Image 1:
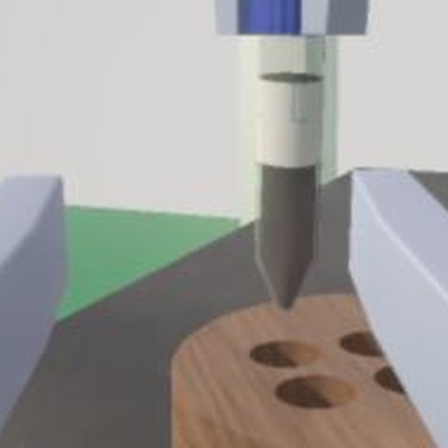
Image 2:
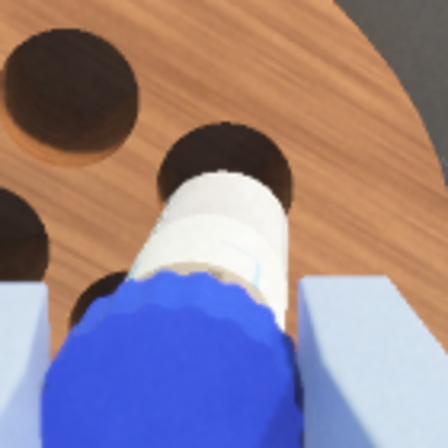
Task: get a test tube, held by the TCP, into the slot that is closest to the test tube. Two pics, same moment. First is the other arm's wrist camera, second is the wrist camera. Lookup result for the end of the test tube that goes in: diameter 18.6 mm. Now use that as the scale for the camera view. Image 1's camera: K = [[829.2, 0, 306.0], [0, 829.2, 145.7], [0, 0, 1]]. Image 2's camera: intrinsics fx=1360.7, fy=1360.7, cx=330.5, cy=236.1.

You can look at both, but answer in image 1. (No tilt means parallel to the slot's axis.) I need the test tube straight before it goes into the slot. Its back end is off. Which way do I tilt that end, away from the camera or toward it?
Away from the camera.
